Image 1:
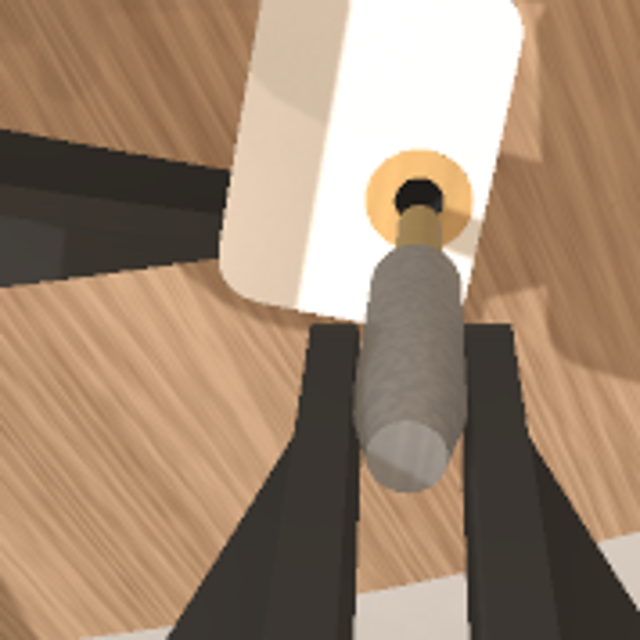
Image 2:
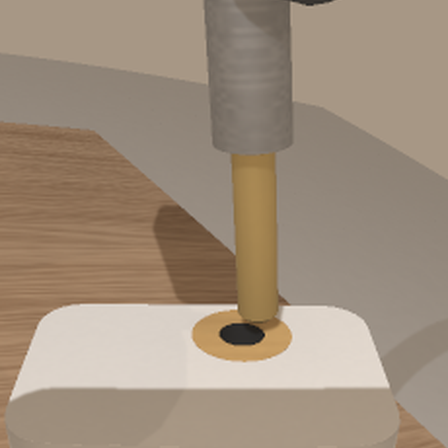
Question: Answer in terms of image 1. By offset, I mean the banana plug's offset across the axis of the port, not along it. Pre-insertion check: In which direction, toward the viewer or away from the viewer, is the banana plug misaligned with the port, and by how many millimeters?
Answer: Away from the viewer, 2 mm
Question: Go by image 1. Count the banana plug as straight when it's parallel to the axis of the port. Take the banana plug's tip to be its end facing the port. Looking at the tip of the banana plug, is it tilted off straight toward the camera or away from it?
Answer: Away
